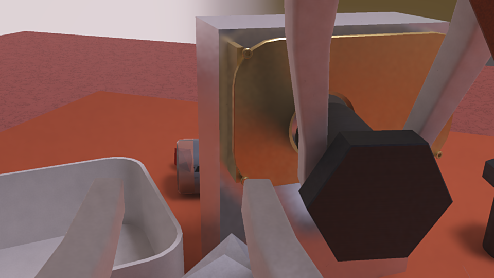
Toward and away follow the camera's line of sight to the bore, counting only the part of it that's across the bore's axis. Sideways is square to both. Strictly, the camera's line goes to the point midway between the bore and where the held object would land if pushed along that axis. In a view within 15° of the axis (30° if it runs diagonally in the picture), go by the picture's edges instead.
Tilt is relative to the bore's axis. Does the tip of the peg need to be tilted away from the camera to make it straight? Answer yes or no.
no
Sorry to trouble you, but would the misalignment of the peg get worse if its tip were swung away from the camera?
Yes
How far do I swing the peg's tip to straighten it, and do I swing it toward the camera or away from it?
9°, toward the camera
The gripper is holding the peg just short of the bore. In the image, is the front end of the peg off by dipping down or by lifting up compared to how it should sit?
up
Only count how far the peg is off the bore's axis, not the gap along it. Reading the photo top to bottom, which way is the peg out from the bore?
Toward the bottom
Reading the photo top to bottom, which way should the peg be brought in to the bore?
Toward the top
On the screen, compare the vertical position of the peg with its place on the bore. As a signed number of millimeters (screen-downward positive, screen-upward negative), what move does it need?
-1.4 mm
